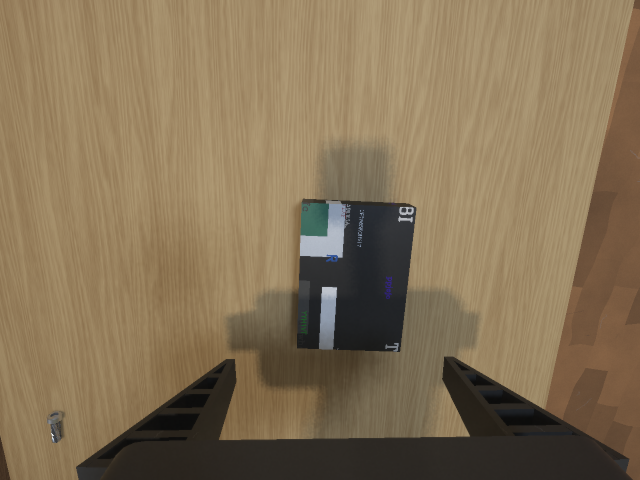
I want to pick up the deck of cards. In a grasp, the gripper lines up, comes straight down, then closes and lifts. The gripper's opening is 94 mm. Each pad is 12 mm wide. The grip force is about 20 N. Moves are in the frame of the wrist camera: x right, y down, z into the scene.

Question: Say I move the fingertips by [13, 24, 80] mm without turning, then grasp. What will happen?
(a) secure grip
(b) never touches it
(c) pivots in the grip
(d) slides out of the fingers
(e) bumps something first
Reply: b
